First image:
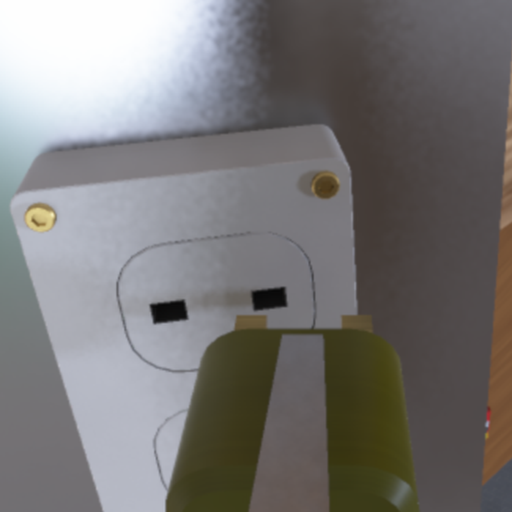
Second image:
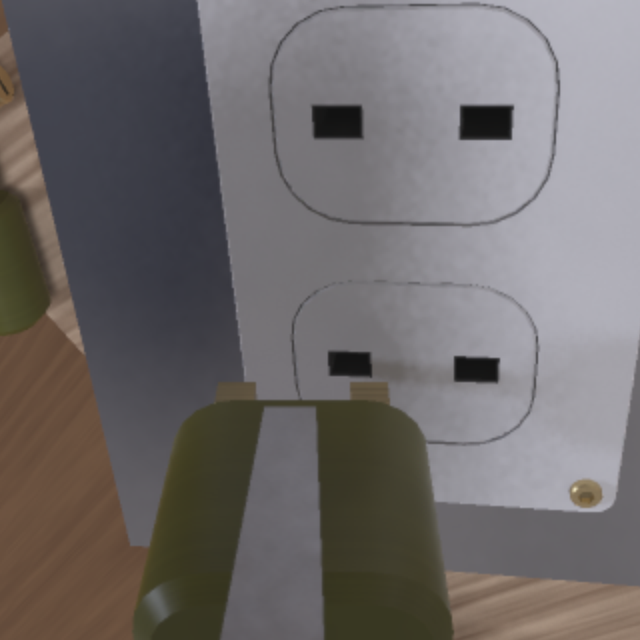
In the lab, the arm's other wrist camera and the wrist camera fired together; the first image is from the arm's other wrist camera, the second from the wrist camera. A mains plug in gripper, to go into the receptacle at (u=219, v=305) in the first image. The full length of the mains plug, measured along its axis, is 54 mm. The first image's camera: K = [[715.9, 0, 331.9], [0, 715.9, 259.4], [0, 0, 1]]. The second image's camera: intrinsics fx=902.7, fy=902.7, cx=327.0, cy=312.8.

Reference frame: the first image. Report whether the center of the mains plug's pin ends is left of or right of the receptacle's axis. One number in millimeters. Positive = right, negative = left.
+17.6
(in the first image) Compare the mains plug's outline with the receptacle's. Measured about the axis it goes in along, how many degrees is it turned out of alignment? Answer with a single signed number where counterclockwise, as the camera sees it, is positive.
-3 degrees
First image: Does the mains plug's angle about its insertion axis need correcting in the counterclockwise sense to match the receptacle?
Yes.
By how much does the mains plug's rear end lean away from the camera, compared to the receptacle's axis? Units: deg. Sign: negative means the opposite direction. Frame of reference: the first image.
+1
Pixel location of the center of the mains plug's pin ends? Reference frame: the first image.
x=304, y=321
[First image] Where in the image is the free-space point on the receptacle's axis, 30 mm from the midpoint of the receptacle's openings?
x=222, y=393
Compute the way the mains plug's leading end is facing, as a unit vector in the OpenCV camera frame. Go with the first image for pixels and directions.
[0.00, -0.51, 0.86]
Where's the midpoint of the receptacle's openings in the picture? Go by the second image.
x=412, y=366
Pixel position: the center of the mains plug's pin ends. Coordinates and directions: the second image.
x=303, y=390
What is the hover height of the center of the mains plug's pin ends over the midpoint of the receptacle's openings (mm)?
9.3 mm
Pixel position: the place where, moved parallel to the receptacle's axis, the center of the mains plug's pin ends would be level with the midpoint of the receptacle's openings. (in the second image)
x=312, y=359
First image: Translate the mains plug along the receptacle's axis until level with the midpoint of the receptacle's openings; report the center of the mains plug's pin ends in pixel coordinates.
x=299, y=297
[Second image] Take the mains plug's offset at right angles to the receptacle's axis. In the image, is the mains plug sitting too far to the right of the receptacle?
No
